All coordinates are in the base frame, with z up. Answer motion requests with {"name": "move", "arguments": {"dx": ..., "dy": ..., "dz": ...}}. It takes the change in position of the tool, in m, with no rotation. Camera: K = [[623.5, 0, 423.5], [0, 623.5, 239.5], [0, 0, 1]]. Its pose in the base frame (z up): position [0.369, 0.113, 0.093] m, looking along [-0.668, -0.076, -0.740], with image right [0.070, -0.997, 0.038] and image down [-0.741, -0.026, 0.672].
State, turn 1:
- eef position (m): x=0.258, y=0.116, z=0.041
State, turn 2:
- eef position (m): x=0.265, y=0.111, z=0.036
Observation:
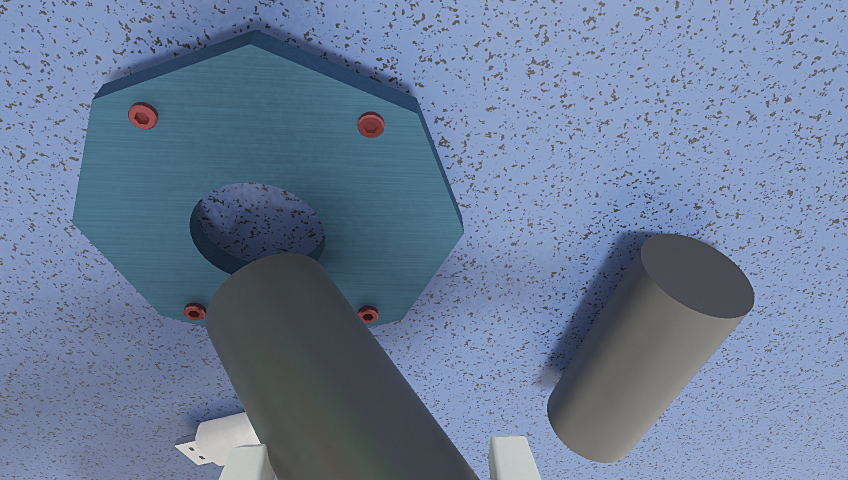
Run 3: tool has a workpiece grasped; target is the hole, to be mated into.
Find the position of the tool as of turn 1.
x=0.258, y=0.116, z=0.041
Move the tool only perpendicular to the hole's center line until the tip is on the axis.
{"name": "move", "arguments": {"dx": 0.011, "dy": 0.003, "dz": 0.000}}
